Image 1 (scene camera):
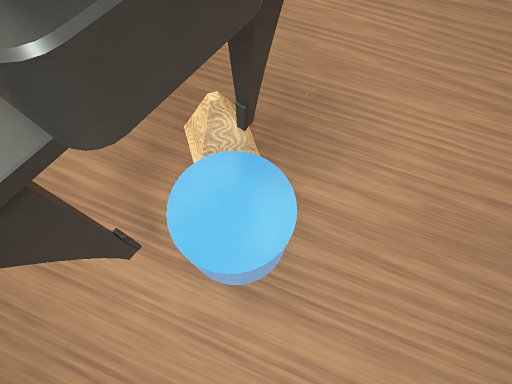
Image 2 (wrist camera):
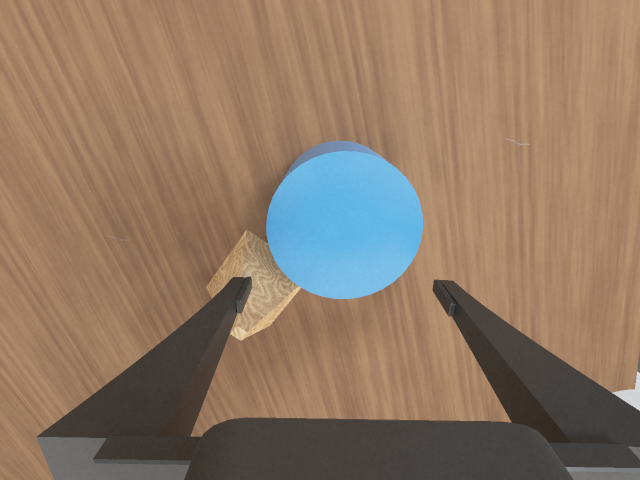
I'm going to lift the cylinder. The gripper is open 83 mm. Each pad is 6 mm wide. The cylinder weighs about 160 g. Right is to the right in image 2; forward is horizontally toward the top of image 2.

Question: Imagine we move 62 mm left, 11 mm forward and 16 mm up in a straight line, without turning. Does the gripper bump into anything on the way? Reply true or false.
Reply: false
